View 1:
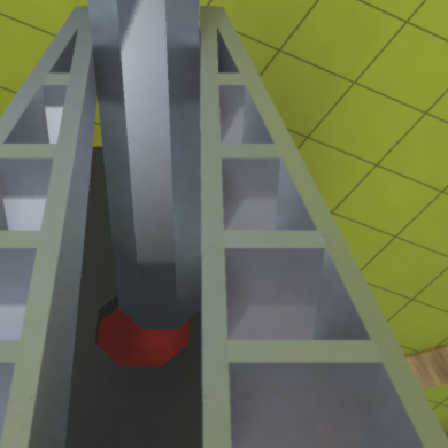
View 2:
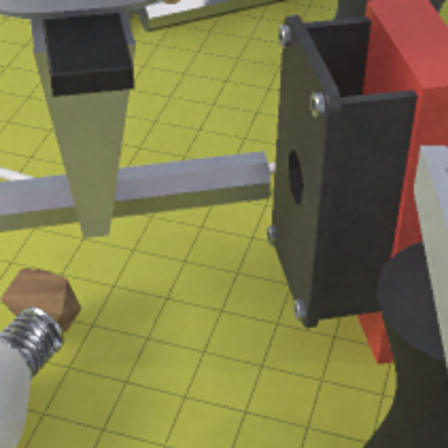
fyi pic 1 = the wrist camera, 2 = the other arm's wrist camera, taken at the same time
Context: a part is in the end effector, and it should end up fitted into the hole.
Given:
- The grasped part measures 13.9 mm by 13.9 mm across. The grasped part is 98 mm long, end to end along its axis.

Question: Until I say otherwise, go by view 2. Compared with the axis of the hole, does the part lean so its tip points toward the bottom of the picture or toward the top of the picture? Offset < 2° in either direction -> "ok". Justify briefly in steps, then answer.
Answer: Tip at (265, 175)
50 mm back along its center line: (97, 195)
If it were straight, that would be at (97, 194)
The difference has a component of 0.7 px toward the bottom of the picture
At about 3.43 px/mm, that's 0.7 / 3.43 = 0.2 mm
Its back end leans asin(0.2 / 50) = 0° that way
Answer: ok

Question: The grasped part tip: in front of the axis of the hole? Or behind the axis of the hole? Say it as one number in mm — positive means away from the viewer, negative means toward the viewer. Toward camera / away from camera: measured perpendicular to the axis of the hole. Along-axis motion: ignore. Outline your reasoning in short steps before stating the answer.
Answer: View 2: tip at (265, 175), hole at (295, 177)
View 1: tip at (161, 293), hole at (143, 326)
Let g be the gap along the axis, d the offset away from view 2's camera, and s the offset downward in view 2
s ≈ -1.7 mm
In view 2 it looks 8.9 mm out along the axis: 0.97 g + 0.24 d = 8.9
In view 1 it looks 3.4 mm across the axis (right is positive): 0.83 d - 0.55 s = 3.4
Solving: g = 8.4 mm, d = 3.0 mm
Answer: +3.0

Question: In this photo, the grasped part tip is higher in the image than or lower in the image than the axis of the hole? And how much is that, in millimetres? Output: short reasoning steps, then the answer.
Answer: Tip at (265, 175), hole at (295, 177)
Gap along the axis ≈ 8.4 mm
Pushed straight in, it lands at (292, 172)
Its miss has a component of 5.5 px toward the top of the picture
Scale that way ≈ 3.34 px/mm
Offset = 5.5 / 3.34 = 1.6 mm
Answer: 1.6 mm higher
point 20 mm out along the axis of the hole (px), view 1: (138, 252)
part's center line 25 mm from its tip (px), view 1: (155, 193)
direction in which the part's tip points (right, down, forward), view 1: [0.01, 0.77, 0.64]
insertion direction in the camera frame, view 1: [0.01, 0.77, 0.64]
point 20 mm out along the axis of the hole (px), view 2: (229, 185)
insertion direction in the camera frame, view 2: [0.98, -0.12, 0.16]
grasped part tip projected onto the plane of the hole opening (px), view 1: (162, 323)
